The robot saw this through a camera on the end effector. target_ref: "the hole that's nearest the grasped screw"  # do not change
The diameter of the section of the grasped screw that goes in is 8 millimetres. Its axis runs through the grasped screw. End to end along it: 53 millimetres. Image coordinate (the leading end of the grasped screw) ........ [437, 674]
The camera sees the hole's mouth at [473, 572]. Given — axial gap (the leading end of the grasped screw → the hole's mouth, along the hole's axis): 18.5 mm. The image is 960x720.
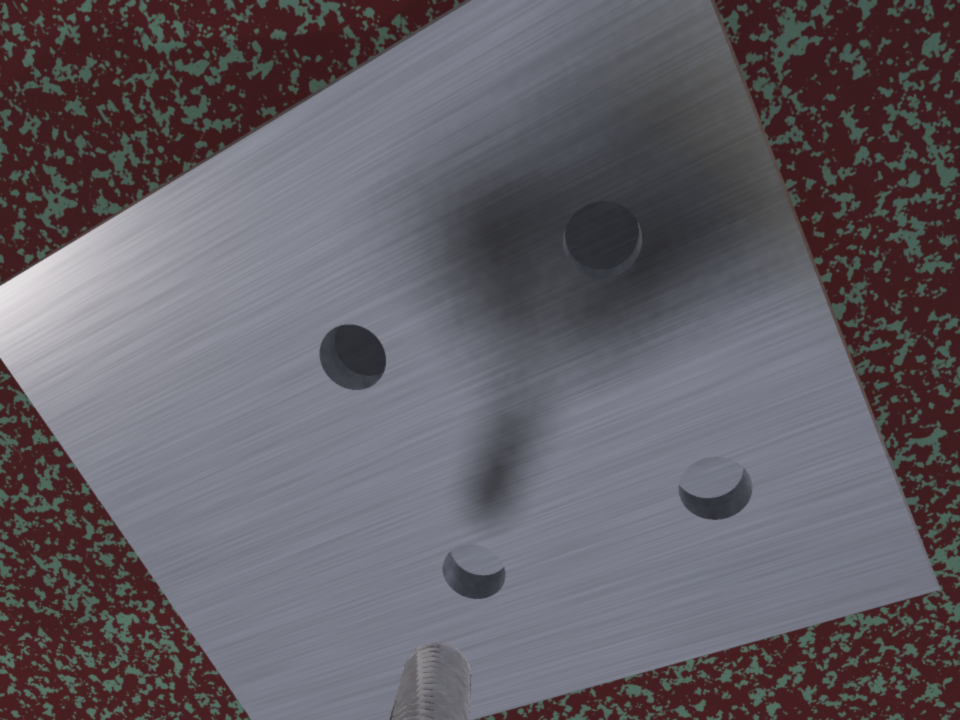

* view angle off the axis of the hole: 37 degrees
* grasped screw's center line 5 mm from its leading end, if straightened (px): [427, 709]
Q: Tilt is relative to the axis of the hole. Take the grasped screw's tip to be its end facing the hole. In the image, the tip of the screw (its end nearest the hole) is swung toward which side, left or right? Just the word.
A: left
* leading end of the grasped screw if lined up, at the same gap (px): [447, 670]
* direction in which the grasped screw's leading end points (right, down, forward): [0.02, 0.00, 1.00]
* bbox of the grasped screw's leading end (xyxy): [404, 641, 470, 708]
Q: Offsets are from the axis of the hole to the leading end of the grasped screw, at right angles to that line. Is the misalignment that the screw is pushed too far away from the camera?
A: Yes
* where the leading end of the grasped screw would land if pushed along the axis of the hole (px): [465, 576]
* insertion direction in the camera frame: [0.15, -0.32, 0.94]
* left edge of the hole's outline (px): [443, 562]
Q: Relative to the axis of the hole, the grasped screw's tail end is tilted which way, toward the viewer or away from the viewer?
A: toward
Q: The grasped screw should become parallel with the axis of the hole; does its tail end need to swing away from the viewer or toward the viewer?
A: away
